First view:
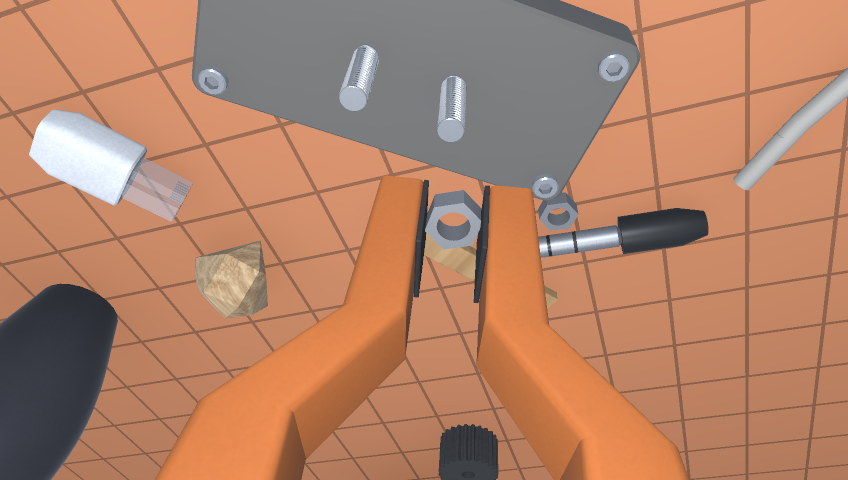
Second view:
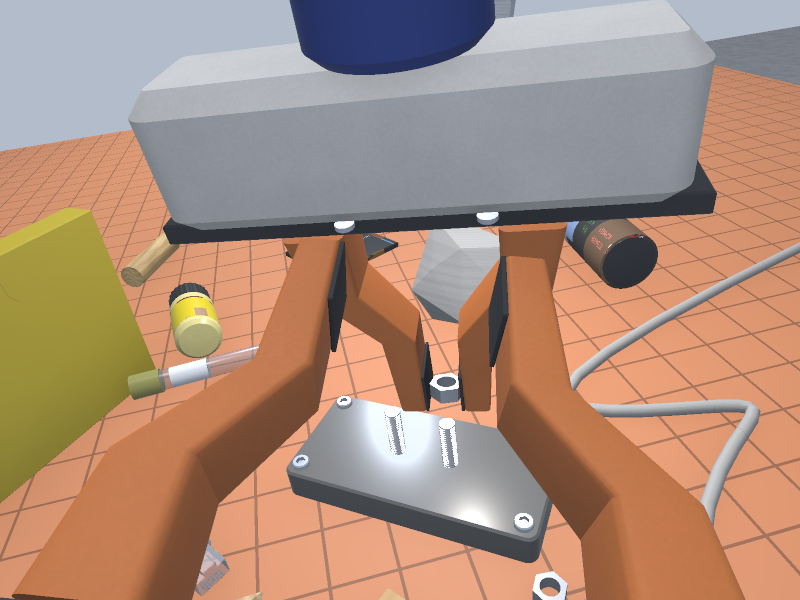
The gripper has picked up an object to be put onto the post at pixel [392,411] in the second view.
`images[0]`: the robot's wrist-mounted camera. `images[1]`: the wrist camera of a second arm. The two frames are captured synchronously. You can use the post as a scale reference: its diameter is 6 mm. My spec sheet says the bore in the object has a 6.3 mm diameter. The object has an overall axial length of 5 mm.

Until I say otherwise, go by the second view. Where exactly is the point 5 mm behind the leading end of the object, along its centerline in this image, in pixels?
(446, 382)

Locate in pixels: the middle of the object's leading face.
(447, 395)

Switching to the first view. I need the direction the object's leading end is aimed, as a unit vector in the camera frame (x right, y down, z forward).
[0.04, -0.56, 0.83]

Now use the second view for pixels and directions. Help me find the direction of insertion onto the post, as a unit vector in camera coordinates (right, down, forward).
[0.11, 0.85, 0.52]

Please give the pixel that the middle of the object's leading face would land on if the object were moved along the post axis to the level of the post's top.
(450, 437)

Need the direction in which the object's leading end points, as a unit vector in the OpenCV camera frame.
[0.07, 0.91, 0.41]

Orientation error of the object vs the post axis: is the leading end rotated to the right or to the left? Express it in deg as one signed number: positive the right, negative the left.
-2

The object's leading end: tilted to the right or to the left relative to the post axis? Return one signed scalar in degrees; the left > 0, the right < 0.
2

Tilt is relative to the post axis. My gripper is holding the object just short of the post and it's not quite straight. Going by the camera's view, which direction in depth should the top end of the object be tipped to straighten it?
Toward the camera

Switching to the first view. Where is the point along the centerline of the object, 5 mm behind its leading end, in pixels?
(453, 226)

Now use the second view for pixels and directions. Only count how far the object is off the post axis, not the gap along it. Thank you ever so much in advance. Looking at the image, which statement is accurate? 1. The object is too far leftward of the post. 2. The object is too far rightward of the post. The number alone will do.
2

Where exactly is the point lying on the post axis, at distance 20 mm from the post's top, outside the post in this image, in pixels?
(385, 368)

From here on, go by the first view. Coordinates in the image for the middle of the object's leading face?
(453, 212)

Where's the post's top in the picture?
(352, 99)

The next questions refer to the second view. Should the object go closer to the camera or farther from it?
Farther

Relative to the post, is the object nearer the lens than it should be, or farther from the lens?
Nearer

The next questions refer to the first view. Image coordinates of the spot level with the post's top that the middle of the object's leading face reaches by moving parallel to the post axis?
(456, 158)
